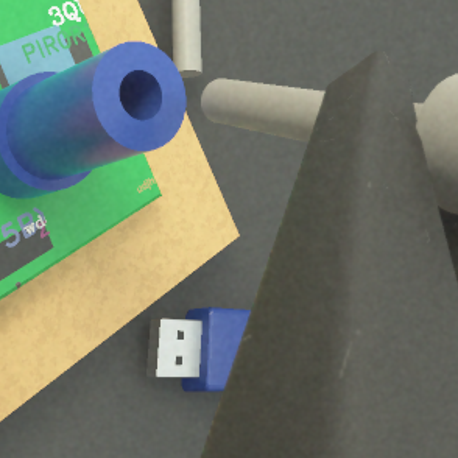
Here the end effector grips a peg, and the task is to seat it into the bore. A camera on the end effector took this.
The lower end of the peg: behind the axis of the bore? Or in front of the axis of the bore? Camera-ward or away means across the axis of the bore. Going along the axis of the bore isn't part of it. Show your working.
Tip at (220, 100), bore at (141, 94)
Gap along the axis ≈ 11.6 mm
Pushed straight in, it lands at (180, 114)
Its miss has a component of 31.2 px away from the viewer
Scale that way ≈ 4.53 px/mm
Offset = 31.2 / 4.53 = 6.9 mm
=> behind
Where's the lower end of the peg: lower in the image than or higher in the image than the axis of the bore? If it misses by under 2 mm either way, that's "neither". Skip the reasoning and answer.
lower
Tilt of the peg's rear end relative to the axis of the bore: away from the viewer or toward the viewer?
toward
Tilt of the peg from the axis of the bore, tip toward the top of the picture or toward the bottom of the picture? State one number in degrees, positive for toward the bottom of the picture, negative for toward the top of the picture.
-13
